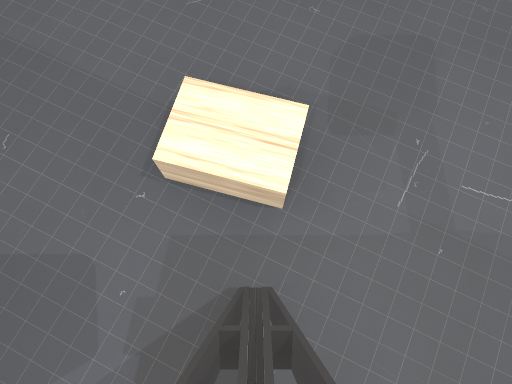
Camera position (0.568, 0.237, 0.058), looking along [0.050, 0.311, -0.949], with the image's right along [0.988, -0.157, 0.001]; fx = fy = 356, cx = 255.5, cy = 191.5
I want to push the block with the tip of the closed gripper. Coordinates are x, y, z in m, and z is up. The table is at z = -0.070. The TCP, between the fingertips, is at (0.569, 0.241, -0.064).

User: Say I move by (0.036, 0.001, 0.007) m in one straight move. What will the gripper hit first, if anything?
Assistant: Nothing
